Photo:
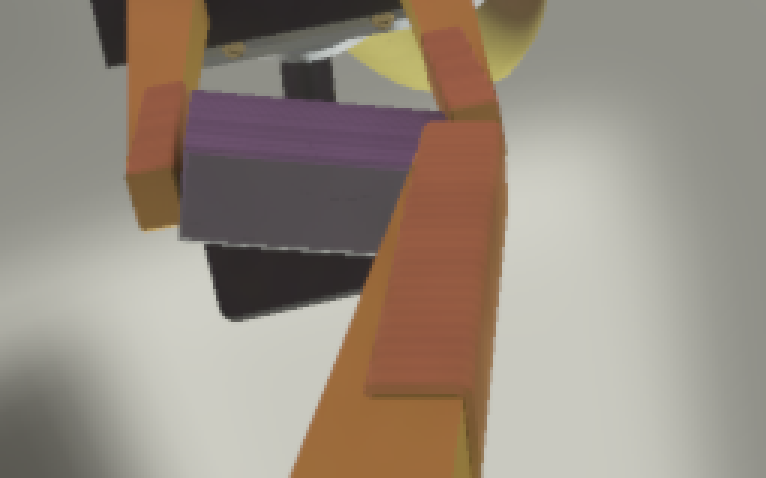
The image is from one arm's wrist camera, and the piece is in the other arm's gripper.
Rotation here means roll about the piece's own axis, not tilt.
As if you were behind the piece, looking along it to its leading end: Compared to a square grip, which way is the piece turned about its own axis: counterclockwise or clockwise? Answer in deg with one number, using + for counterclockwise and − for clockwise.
+17
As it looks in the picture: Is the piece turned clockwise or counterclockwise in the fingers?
clockwise
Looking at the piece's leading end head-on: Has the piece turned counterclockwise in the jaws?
no
